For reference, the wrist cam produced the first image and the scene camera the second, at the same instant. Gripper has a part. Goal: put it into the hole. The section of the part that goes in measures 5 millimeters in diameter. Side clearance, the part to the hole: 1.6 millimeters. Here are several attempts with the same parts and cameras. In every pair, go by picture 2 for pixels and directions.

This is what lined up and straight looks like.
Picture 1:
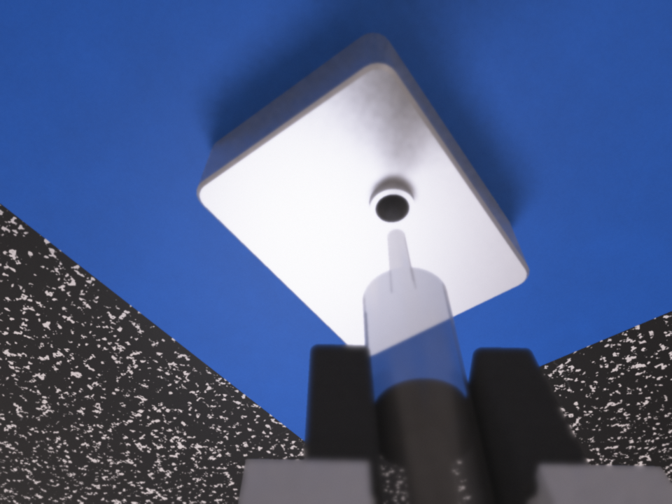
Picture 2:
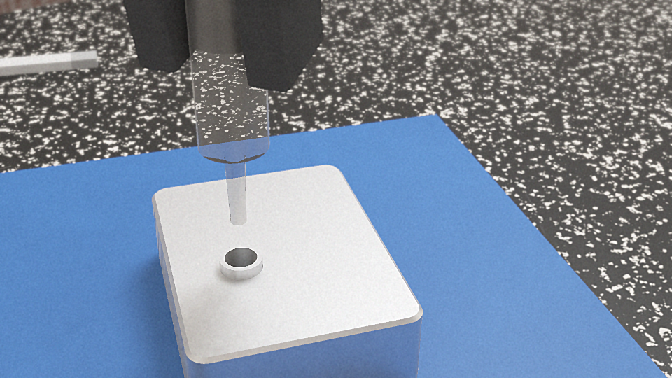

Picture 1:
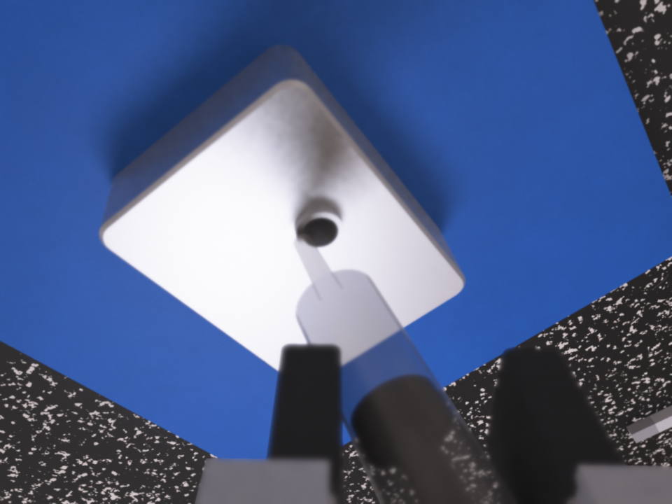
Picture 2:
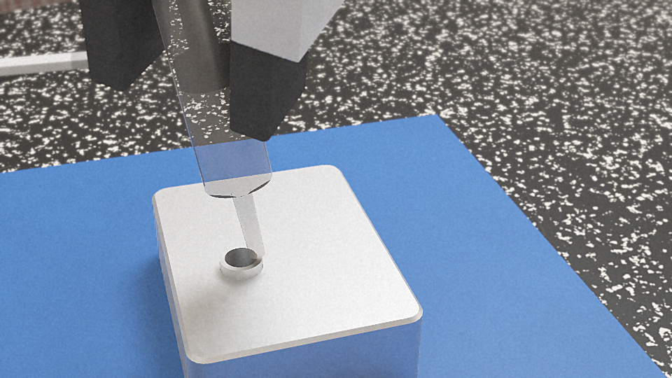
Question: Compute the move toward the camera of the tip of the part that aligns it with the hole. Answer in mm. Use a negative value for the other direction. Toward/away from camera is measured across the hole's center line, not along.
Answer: -1.2
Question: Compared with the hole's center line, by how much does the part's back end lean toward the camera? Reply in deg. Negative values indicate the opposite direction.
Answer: -5.3
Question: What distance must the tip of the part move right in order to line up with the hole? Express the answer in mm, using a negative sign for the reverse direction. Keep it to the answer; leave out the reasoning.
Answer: -4.2
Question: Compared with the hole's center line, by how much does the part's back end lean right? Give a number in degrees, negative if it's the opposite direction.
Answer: -9.9
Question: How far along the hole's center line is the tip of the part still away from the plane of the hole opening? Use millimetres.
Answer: 1.5 mm

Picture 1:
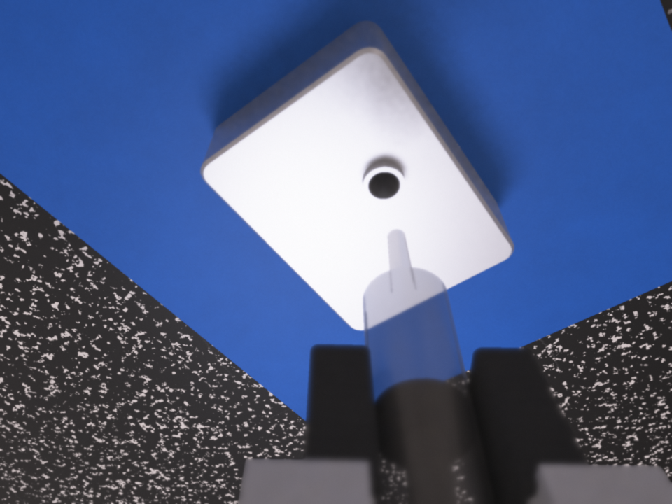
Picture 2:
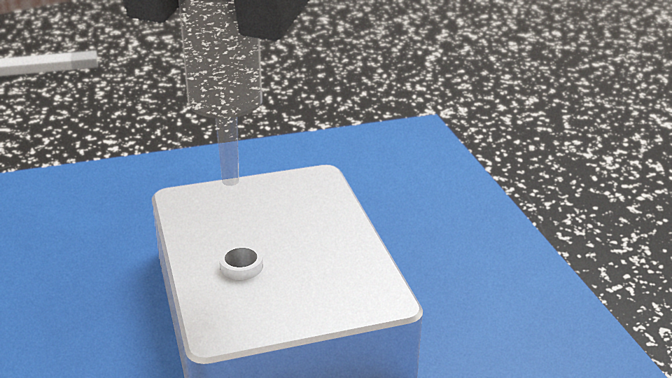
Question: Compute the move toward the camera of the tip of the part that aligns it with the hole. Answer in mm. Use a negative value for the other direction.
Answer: 0.2
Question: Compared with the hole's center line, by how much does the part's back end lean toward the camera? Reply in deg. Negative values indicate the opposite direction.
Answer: 0.0
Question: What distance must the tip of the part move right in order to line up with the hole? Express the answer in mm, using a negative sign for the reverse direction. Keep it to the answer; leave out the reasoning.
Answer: 1.3
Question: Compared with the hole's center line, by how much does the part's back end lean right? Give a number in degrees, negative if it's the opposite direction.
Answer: 0.0
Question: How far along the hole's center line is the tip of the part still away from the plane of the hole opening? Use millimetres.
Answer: 22.5 mm

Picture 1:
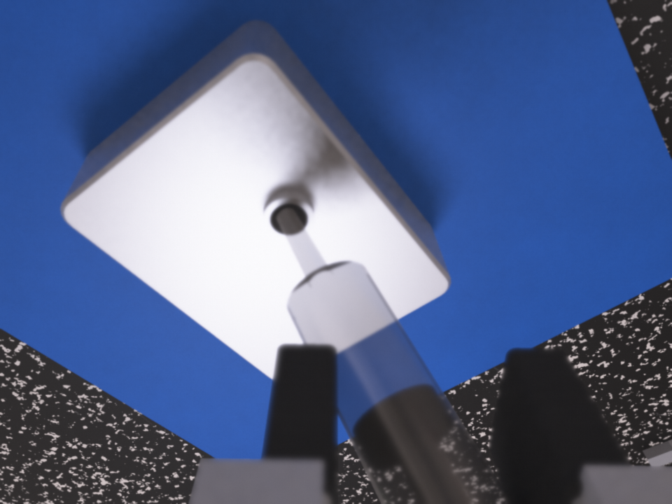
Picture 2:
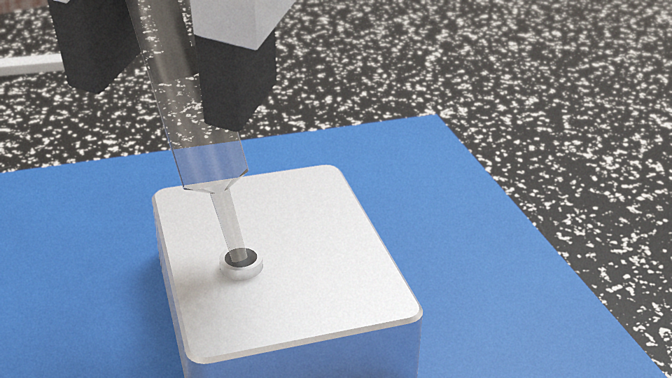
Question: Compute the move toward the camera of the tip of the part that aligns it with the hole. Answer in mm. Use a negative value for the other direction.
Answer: -1.9
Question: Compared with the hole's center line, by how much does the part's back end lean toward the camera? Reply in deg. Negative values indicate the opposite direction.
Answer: -20.8
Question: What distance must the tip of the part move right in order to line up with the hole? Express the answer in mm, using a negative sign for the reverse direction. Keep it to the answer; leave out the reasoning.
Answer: 0.3
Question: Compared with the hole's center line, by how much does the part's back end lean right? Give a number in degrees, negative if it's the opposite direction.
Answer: -12.4
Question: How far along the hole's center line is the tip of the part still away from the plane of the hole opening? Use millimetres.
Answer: 1.0 mm

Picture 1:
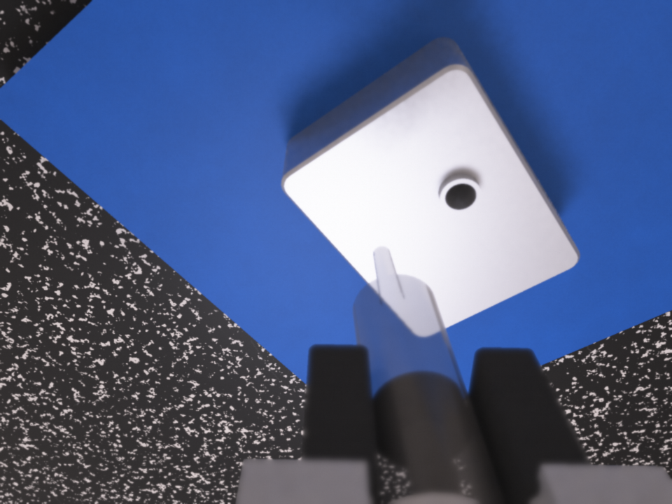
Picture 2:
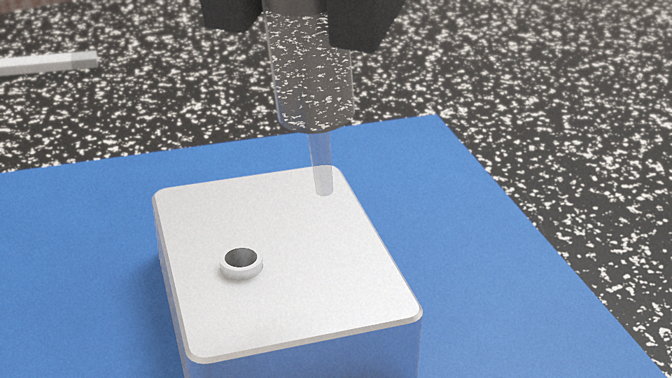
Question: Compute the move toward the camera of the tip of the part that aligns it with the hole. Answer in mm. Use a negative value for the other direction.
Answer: -9.1
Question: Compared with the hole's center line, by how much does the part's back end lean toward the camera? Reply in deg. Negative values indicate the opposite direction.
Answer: 4.4
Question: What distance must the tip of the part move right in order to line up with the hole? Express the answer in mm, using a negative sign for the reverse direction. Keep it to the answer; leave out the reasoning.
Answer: -20.5
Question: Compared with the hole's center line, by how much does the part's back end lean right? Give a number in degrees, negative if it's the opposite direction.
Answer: -5.3
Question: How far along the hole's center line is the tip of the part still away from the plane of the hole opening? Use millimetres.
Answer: 24.8 mm

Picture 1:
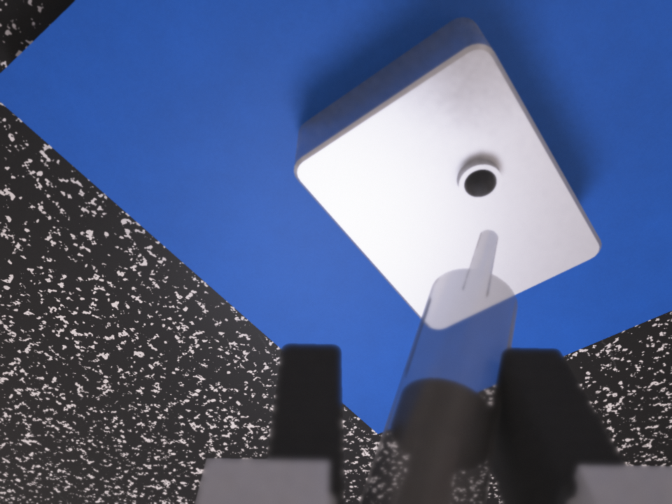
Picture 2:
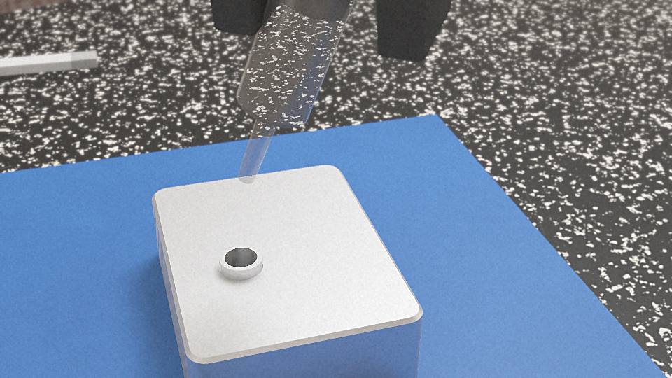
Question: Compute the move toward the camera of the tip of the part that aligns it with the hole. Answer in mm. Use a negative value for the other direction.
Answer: -2.5
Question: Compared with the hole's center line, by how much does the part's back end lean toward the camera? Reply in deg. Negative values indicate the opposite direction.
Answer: 6.8
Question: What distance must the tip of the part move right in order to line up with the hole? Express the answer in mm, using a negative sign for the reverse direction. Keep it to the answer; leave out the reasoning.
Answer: -2.3
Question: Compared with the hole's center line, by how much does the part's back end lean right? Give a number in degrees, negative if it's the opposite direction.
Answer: 18.6
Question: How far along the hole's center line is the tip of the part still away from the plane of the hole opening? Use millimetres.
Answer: 24.7 mm
